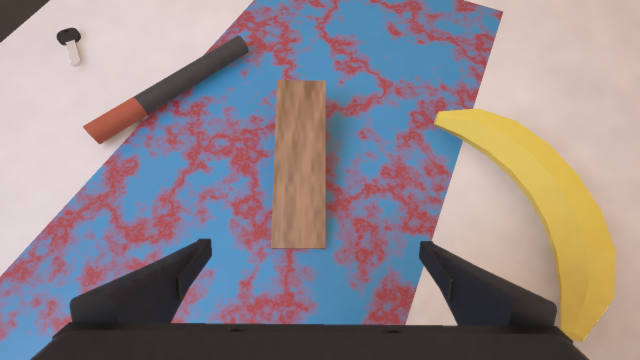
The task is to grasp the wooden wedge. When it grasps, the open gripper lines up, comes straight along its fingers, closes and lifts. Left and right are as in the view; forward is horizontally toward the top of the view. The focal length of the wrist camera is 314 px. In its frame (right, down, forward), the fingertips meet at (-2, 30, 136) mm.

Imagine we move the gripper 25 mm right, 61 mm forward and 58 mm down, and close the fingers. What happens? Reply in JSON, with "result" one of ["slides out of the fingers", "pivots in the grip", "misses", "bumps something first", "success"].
{"result": "bumps something first"}
